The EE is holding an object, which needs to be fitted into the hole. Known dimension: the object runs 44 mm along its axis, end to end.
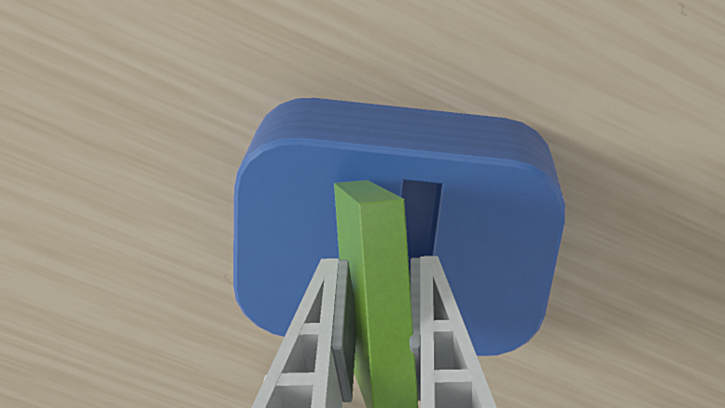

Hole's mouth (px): (414, 254)
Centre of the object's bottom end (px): (356, 264)
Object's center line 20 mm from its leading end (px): (368, 283)
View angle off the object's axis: 11°
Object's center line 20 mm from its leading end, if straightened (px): (345, 330)
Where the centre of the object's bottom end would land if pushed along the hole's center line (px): (359, 244)
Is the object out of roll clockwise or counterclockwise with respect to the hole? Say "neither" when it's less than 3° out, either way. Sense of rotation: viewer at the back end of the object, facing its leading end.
Counterclockwise
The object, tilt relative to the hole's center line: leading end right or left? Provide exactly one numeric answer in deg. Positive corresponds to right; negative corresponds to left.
-9
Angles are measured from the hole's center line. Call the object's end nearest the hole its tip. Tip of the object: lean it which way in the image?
Right
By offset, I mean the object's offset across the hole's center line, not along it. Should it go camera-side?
No.
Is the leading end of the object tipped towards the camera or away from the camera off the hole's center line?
Away
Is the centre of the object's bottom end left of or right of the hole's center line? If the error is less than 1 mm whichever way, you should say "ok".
Left
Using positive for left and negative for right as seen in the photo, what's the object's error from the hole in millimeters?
+11 mm
